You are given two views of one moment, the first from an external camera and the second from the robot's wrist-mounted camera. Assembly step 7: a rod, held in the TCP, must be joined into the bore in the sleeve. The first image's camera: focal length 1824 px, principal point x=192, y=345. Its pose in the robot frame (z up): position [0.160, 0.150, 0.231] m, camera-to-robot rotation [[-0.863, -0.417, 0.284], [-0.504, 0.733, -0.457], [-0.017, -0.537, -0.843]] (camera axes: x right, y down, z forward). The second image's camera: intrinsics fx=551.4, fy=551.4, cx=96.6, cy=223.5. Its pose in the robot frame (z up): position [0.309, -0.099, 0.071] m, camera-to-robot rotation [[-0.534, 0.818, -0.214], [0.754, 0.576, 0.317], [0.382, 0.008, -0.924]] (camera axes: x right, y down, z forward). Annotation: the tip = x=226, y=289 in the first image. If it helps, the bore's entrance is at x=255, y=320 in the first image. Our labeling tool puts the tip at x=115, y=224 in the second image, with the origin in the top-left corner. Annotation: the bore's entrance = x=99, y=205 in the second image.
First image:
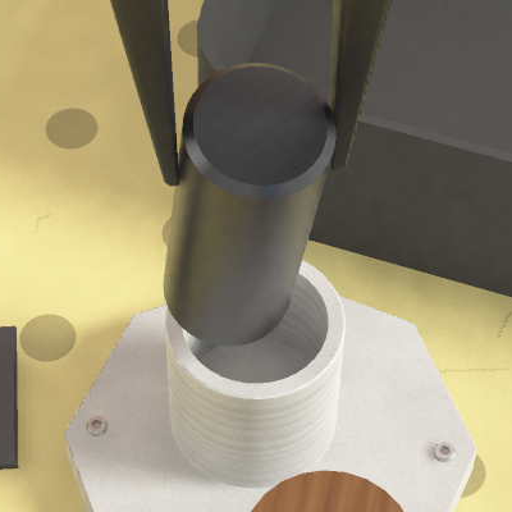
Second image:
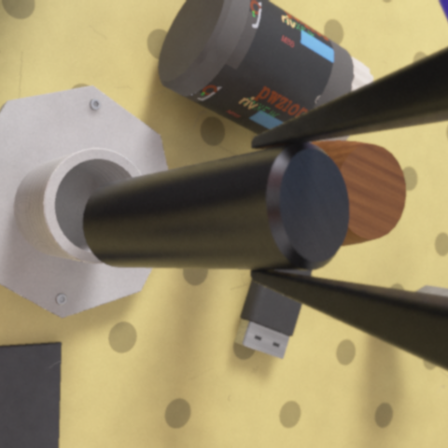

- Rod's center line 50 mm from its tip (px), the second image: x=235, y=213
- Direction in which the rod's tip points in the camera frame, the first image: [-0.06, 0.37, 0.93]
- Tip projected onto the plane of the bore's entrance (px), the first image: x=226, y=323

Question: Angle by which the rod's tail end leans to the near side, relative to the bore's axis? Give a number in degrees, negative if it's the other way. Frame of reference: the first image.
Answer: 10.5

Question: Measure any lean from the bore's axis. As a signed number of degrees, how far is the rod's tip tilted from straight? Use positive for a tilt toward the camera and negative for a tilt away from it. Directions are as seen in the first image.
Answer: -10.5°
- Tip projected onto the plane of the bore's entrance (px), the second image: x=99, y=224
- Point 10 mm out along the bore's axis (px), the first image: x=255, y=295

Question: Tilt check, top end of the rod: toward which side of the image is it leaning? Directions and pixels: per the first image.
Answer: Right

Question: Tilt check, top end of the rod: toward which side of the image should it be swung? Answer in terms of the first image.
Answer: Left
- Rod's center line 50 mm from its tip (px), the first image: x=248, y=182
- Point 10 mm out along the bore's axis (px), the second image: x=111, y=205

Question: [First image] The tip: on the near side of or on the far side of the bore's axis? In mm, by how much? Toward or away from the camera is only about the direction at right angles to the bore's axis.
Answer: Near side, 1 mm
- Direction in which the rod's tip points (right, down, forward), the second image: [-0.55, 0.06, 0.83]

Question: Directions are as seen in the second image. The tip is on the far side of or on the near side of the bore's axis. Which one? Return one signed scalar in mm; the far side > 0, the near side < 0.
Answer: 0
